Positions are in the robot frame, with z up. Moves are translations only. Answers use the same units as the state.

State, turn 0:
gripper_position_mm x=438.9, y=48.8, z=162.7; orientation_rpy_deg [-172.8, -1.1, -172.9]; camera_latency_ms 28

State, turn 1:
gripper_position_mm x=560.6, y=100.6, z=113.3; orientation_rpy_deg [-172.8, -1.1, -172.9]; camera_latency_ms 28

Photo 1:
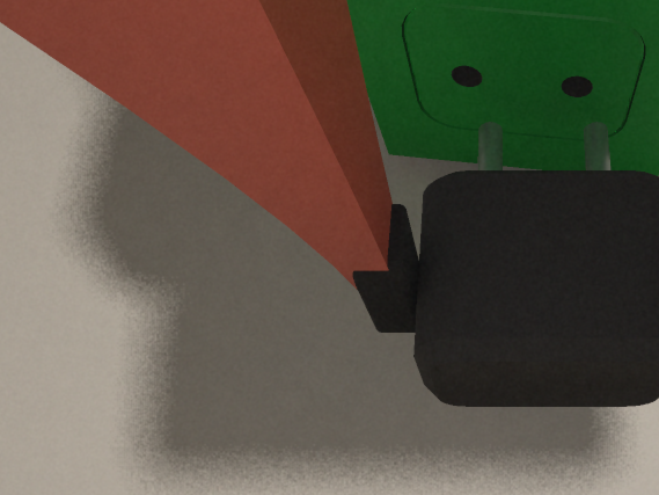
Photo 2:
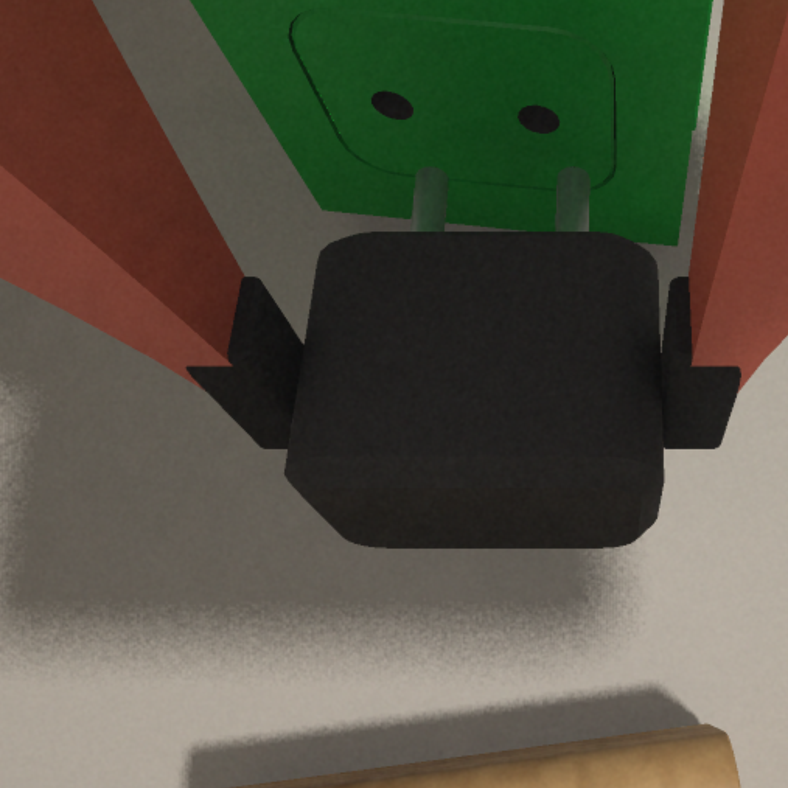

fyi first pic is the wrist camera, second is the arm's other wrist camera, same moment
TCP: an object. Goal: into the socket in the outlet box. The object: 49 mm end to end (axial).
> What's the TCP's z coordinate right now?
113.3
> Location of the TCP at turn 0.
x=438.9, y=48.8, z=162.7
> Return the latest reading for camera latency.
28 ms
